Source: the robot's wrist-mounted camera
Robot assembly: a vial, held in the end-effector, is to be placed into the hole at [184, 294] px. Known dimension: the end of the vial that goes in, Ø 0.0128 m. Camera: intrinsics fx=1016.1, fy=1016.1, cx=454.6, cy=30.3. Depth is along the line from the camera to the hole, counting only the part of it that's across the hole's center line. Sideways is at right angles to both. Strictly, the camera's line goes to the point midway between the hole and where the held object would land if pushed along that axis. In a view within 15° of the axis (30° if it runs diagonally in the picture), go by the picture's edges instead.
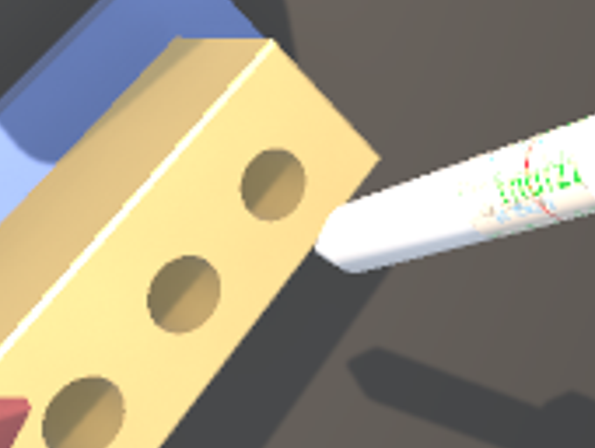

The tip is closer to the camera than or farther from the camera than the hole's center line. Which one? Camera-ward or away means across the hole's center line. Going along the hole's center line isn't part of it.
Farther

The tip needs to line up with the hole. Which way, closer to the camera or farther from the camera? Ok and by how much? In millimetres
Closer, 17 mm

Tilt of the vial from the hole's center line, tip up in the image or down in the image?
Down

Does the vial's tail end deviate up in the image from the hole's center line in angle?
Yes

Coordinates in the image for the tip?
(322, 247)

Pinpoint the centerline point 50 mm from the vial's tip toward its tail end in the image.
(482, 198)

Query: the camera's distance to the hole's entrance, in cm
20.7 cm

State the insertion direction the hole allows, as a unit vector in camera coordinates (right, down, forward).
[-0.62, 0.00, 0.79]

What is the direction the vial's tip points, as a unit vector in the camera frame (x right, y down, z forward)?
[-0.60, 0.31, 0.74]

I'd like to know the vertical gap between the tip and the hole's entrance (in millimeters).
13 mm

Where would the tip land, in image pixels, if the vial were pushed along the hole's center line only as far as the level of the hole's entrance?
(290, 236)
